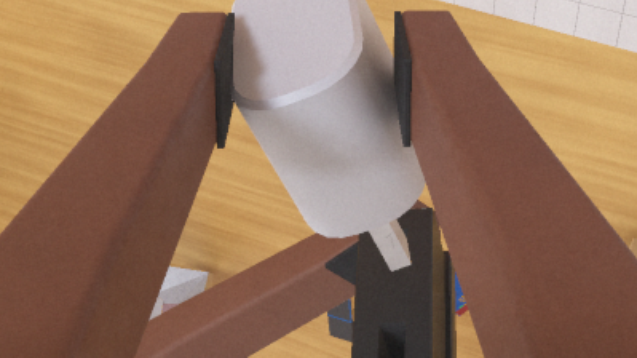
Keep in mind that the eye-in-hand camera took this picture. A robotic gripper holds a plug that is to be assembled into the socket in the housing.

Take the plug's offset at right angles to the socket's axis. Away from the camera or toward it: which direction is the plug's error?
Away from the camera.
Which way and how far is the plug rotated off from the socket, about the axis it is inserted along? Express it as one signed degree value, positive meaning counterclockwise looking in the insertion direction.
+10.8°
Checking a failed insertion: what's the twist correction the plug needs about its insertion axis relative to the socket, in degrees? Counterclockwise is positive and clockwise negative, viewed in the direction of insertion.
-10.8°
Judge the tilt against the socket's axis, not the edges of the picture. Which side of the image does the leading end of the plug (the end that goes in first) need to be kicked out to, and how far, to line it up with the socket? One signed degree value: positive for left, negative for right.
8.9°
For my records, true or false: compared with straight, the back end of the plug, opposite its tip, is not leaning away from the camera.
False
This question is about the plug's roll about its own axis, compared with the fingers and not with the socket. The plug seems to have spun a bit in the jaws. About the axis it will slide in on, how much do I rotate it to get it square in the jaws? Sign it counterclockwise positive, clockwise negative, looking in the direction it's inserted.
-4.3°
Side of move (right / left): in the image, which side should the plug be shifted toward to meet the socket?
Left
